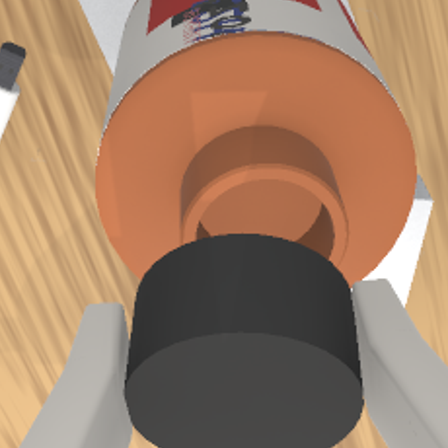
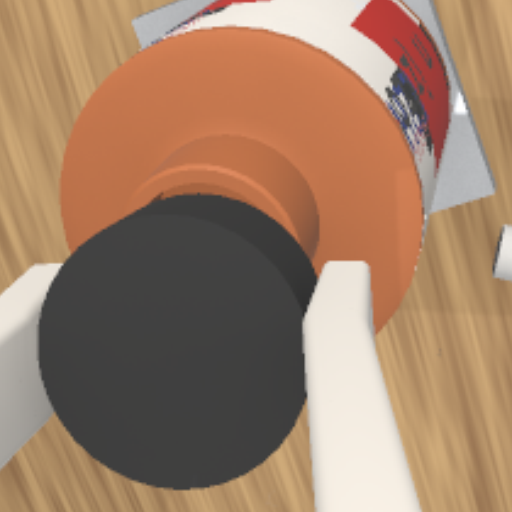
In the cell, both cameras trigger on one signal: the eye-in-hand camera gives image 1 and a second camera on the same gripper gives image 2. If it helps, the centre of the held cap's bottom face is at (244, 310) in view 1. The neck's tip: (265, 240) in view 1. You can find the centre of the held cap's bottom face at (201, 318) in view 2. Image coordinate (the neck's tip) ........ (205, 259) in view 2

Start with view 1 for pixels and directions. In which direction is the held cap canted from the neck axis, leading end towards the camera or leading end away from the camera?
towards

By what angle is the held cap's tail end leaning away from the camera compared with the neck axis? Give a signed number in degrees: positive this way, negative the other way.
12

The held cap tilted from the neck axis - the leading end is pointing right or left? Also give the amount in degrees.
5° right

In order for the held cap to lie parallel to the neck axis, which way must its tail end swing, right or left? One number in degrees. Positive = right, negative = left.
5

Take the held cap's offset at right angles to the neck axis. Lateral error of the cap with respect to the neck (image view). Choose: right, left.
Left
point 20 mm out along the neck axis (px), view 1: (274, 298)
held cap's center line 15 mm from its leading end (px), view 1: (243, 376)
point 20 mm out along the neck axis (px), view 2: (172, 309)
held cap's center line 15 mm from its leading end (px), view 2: (180, 344)
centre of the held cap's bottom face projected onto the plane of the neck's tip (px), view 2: (236, 260)
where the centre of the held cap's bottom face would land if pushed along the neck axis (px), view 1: (237, 242)
